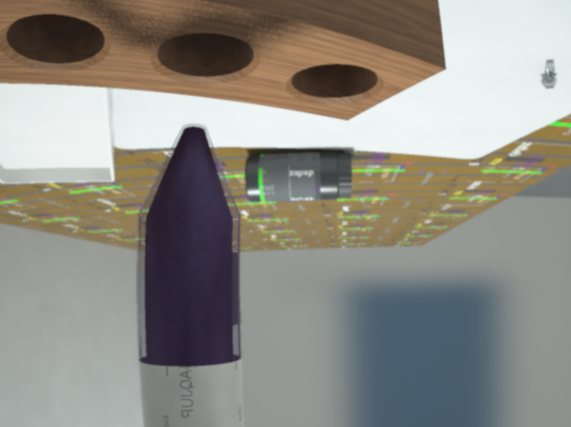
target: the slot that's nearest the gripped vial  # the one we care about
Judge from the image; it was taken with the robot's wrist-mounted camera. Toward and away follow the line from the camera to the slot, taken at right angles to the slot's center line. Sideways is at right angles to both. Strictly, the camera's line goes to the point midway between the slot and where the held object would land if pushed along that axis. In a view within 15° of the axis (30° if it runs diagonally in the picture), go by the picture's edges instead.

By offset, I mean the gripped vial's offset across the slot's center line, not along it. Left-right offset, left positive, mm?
2 mm
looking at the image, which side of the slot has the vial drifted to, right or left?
left
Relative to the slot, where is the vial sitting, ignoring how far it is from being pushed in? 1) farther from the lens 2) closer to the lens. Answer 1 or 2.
2
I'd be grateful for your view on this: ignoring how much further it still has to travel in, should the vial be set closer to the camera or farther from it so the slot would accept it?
farther
